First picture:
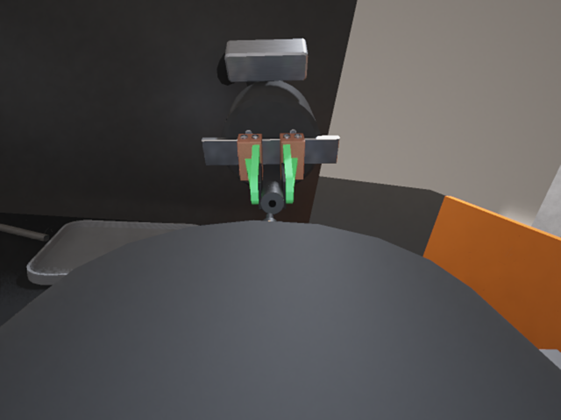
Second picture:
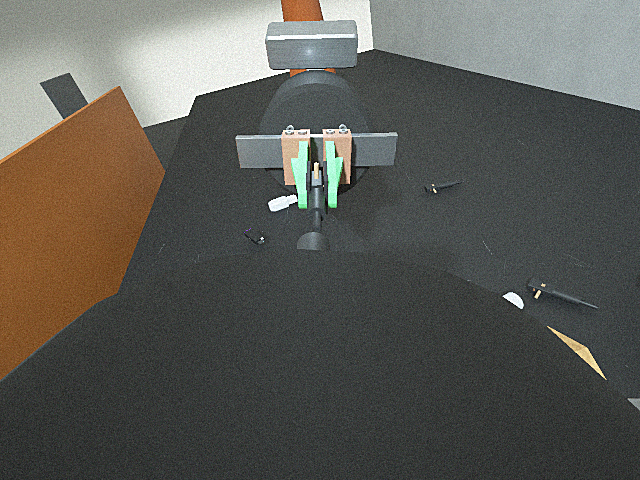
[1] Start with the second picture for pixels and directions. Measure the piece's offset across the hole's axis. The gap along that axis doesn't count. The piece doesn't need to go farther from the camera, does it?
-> No, it doesn't.
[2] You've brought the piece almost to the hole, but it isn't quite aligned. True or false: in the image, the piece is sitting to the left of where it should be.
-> False
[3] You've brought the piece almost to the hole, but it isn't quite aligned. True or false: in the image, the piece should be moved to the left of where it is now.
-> True
